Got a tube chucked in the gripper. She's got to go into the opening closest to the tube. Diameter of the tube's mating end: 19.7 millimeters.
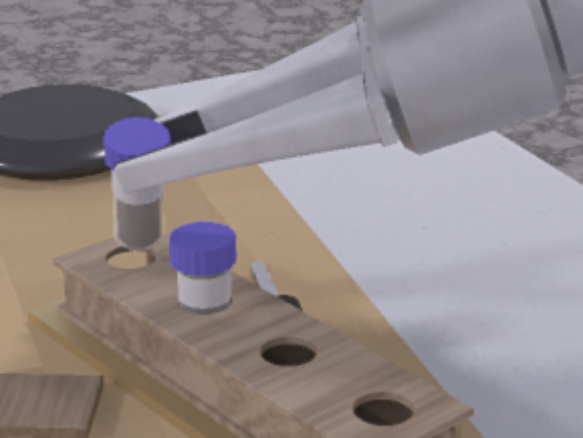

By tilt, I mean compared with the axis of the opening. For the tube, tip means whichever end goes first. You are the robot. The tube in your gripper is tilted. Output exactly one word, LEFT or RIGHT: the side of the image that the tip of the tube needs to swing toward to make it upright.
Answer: RIGHT
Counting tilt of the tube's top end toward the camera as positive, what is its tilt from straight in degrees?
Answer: 13°
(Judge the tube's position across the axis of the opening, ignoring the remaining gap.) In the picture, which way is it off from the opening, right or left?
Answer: right
